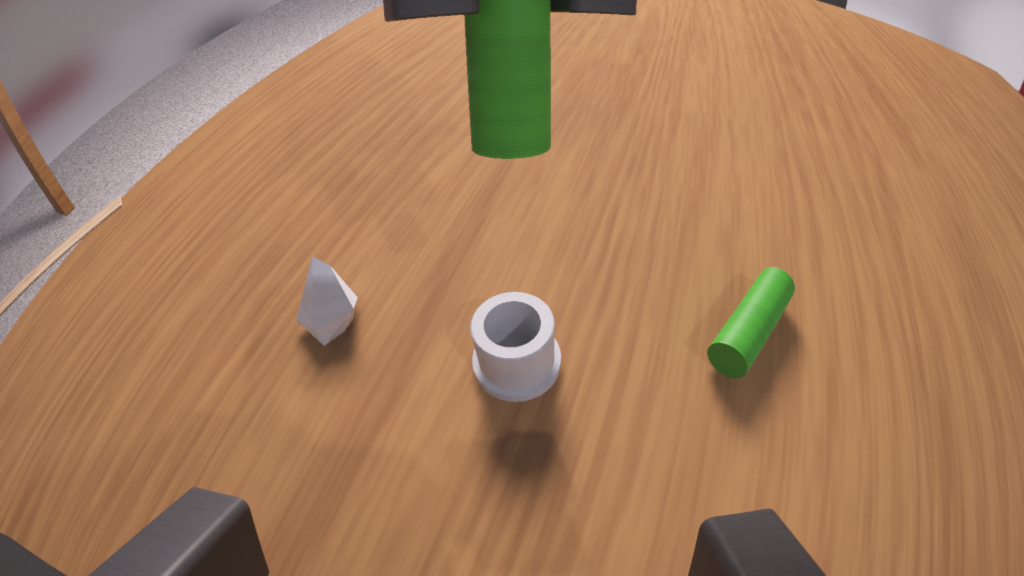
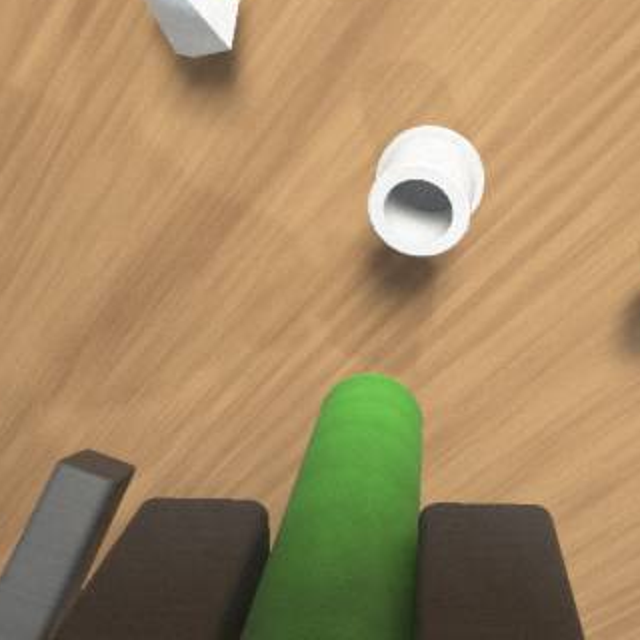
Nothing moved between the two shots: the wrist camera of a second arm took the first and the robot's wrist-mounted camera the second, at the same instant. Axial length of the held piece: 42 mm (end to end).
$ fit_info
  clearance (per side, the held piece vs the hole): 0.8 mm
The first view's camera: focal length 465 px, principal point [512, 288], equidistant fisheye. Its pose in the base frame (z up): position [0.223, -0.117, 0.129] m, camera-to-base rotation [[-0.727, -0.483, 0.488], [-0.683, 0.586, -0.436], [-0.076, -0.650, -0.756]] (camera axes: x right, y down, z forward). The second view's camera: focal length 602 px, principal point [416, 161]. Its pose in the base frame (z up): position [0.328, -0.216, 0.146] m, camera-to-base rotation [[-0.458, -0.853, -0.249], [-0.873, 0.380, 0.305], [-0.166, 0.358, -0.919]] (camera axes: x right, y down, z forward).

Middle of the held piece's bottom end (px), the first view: [511, 146]
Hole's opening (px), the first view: [512, 323]
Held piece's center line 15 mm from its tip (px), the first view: [508, 68]
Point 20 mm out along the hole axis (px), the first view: [506, 276]
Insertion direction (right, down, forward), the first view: [0.08, 0.65, 0.76]
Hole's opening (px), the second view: [417, 211]
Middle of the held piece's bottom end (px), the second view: [370, 422]
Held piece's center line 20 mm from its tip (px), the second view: [351, 524]
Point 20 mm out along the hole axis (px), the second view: [401, 254]
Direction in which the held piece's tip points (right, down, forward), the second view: [0.03, -0.13, 0.99]
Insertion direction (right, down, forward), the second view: [0.17, -0.36, 0.92]
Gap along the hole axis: 6.00 cm
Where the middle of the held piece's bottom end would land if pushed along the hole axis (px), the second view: [430, 229]
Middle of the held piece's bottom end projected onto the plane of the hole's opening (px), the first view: [527, 331]
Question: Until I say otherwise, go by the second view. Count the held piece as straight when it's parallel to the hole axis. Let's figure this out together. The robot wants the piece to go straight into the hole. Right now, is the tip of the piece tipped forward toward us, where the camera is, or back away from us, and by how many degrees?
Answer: Back away from us, 15 degrees.
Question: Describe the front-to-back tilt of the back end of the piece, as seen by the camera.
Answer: Leaning toward the camera
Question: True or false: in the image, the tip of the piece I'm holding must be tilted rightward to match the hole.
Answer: True
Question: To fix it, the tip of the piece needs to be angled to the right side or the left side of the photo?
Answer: It needs to be angled to the right side.
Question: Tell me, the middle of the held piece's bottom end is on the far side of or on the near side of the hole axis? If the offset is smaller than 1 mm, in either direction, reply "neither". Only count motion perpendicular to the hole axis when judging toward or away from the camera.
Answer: Far side
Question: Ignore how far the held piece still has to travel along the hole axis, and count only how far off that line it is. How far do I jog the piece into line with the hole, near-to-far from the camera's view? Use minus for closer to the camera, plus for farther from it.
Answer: -3.3 mm
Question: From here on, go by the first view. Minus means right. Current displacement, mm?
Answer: -4.1 mm
